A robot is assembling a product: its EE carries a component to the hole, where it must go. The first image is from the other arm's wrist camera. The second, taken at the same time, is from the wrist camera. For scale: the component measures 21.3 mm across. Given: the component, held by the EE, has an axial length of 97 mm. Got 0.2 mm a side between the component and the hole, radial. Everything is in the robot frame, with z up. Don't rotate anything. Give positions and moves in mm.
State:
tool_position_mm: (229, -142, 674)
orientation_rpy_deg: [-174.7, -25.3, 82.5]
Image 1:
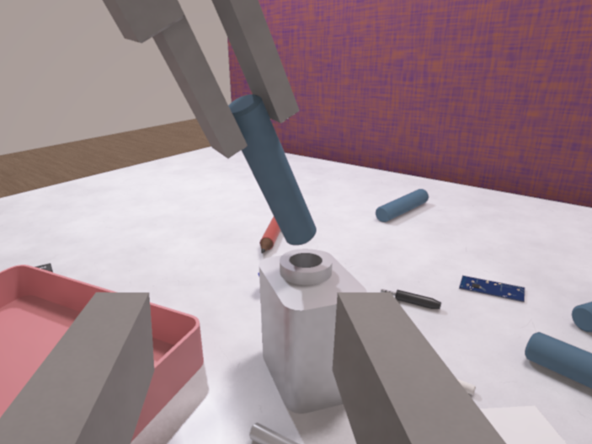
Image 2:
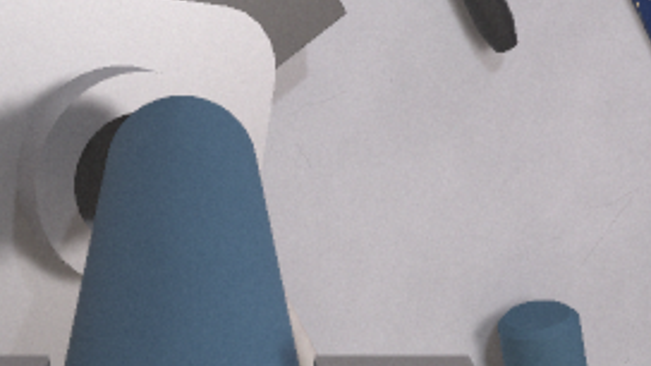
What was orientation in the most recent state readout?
[-174.7, -25.3, 82.5]
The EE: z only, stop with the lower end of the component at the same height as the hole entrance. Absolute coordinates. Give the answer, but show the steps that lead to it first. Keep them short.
Now at (229, -142, 674)
Move by (0, 0, -15)
x: 229 + 0 = 229
y: -142 + 0 = -142
z: 674 - 15 = 659
So: (229, -142, 659)
